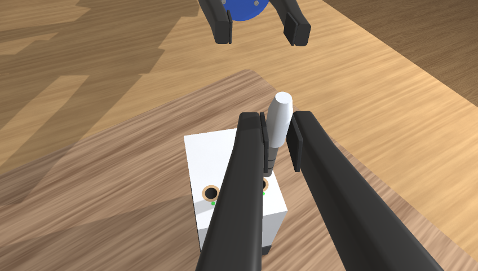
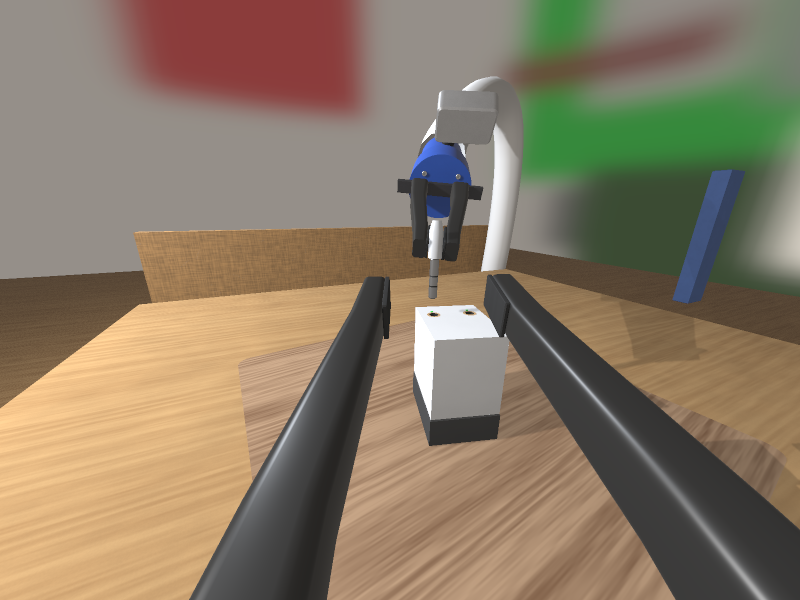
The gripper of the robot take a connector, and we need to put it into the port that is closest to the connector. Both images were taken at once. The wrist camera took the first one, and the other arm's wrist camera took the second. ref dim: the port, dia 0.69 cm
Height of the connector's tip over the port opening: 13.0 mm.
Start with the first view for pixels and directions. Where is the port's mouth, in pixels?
(259, 184)
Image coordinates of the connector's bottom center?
(265, 173)
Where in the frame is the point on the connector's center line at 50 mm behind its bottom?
(281, 108)
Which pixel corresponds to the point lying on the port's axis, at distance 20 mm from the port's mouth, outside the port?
(264, 165)
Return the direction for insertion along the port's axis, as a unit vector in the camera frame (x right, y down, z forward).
[-0.06, 0.62, 0.78]
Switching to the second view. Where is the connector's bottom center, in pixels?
(432, 298)
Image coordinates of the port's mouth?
(433, 314)
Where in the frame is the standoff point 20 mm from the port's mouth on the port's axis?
(434, 289)
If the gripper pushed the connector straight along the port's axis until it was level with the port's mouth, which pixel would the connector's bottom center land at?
(431, 314)
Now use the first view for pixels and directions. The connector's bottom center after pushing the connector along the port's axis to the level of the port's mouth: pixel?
(262, 184)
